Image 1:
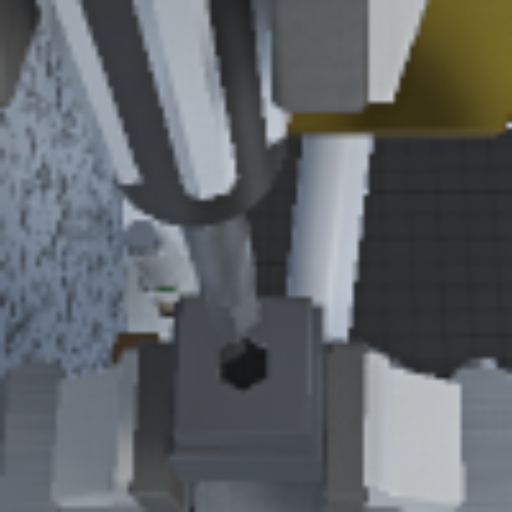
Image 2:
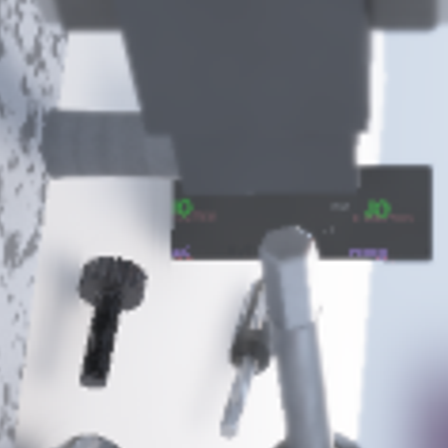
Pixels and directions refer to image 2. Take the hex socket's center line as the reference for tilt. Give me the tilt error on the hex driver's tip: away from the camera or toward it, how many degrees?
Away from the camera, 2°
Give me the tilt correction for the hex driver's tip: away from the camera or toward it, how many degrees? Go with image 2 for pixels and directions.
Toward the camera, 2°
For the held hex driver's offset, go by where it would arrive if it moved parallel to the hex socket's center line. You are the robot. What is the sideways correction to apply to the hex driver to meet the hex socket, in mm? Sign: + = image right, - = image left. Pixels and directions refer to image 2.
+0.6 mm
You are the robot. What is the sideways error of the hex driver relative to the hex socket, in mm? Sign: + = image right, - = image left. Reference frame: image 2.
-0.6 mm
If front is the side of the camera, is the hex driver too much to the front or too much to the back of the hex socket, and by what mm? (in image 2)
Too much to the front, 2.5 mm.
